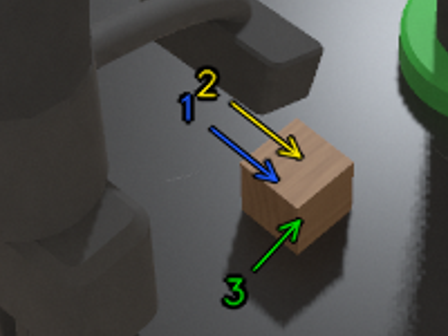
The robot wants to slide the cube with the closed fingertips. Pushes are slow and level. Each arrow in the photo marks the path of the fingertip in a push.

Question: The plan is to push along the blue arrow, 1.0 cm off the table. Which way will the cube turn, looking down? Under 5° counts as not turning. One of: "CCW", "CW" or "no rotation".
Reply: no rotation
